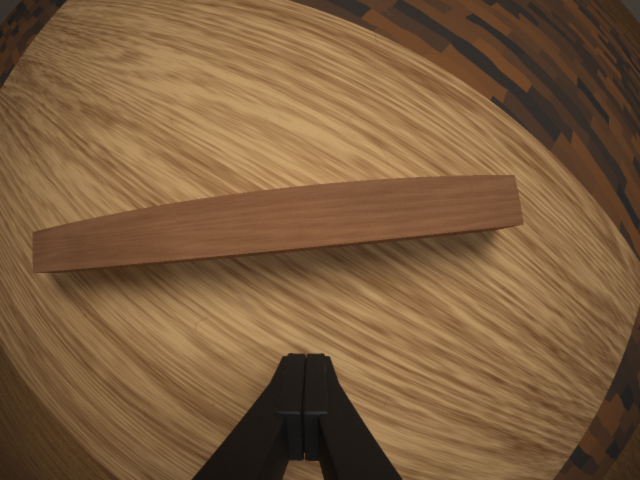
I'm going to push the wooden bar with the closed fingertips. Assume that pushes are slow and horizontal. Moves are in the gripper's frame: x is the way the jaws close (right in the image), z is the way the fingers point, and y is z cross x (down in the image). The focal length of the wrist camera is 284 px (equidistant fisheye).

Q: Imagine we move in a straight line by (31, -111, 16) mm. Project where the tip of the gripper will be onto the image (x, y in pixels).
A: (378, 99)

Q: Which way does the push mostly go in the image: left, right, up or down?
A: up

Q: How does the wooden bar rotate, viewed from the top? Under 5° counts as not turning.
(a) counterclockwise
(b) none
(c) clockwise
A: a
